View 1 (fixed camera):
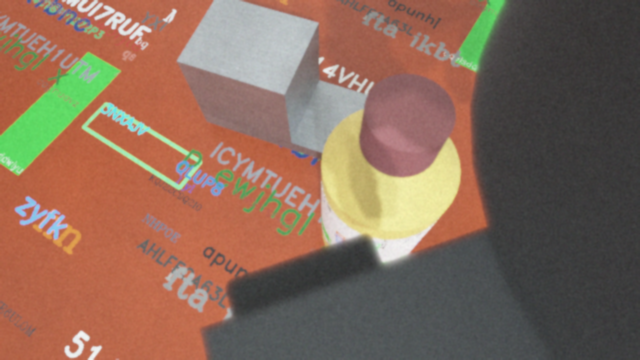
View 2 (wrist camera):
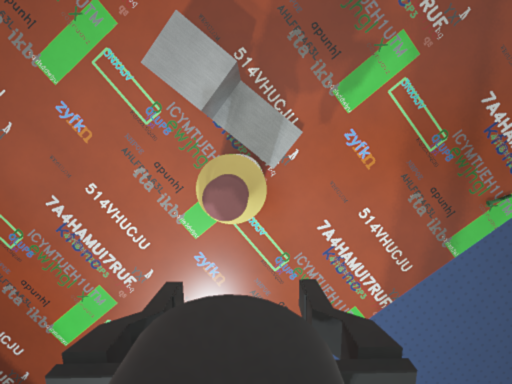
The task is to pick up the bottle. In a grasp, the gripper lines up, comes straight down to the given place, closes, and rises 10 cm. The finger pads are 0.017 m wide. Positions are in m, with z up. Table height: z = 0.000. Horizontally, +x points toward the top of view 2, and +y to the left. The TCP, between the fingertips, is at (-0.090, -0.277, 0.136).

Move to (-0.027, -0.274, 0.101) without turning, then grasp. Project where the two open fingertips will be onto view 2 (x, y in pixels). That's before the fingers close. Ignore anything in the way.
(191, 184) and (288, 183)

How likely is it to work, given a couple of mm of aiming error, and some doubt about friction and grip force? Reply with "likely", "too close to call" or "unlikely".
likely

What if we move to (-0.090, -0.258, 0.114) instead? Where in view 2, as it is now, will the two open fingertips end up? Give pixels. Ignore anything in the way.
(166, 275) and (265, 274)

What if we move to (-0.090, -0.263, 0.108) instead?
(175, 271) and (271, 270)

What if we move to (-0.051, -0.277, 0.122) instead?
(187, 226) and (296, 224)

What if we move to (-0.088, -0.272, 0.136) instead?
(175, 291) and (290, 289)
